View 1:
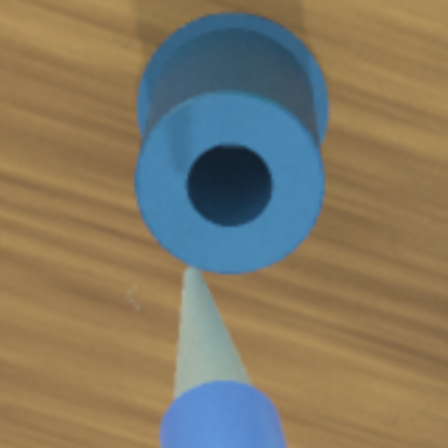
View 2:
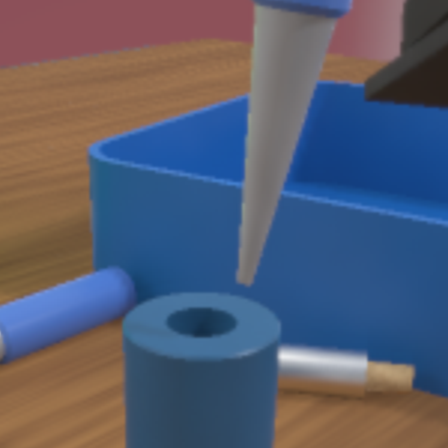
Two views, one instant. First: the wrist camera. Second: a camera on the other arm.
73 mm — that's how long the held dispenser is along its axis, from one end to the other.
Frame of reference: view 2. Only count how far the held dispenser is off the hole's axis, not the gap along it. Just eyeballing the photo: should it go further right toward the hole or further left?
It should go further left.

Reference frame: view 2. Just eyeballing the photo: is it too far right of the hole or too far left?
It's too far right.

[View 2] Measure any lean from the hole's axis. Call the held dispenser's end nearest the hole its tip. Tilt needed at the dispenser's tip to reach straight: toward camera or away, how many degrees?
Away, 4°

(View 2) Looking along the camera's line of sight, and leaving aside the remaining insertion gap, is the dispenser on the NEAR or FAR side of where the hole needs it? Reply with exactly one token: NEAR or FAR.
NEAR

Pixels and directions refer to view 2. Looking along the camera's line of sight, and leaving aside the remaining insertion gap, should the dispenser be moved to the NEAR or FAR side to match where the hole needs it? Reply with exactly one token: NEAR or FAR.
FAR

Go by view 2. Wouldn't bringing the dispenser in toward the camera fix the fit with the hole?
No

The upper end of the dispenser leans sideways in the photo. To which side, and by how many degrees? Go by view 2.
Right, 8°

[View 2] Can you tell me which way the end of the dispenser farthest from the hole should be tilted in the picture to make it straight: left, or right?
Left
